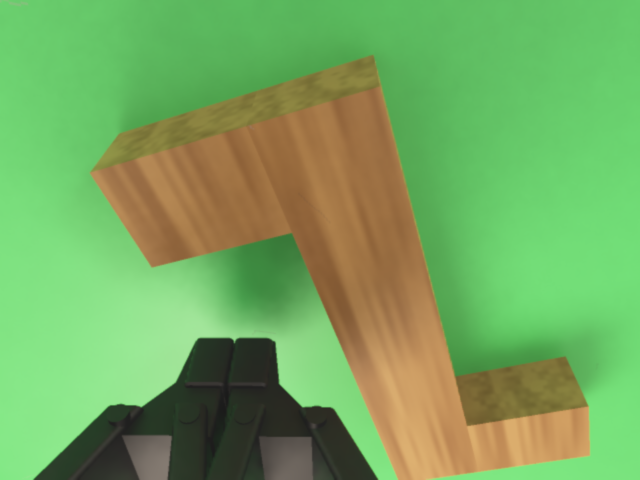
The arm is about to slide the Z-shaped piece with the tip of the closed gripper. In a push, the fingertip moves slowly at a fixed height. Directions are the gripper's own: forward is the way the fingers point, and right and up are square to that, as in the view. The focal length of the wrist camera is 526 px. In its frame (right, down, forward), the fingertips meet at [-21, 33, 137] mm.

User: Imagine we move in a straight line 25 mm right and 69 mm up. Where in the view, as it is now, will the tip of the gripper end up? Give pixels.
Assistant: [335, 117]

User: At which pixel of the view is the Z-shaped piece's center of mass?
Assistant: [389, 318]

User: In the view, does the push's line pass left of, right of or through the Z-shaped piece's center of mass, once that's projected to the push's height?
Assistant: Left of it

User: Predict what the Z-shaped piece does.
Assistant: It slides, and turns clockwise by about 25° (seen from above).

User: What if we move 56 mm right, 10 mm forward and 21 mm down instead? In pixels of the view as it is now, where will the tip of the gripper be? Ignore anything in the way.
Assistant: [439, 388]
